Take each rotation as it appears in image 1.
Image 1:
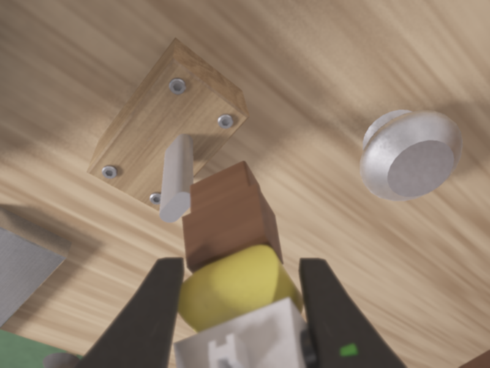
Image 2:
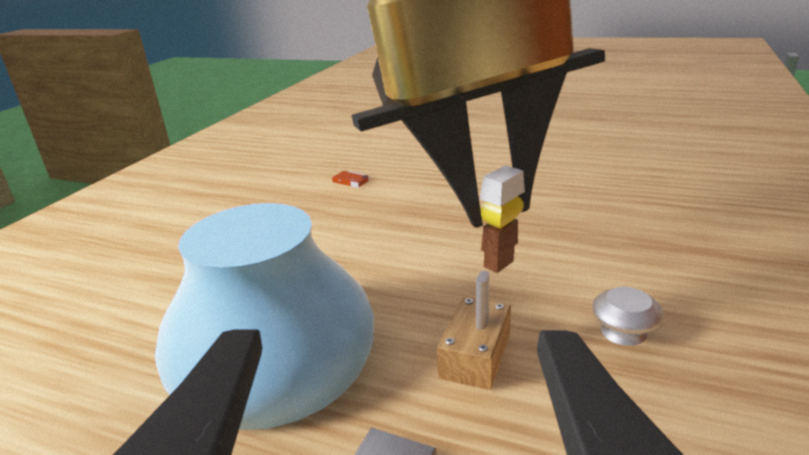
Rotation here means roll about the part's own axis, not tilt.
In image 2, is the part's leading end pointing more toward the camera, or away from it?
away

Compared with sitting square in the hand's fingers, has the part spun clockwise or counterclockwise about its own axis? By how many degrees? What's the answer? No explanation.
counterclockwise, 25.8°
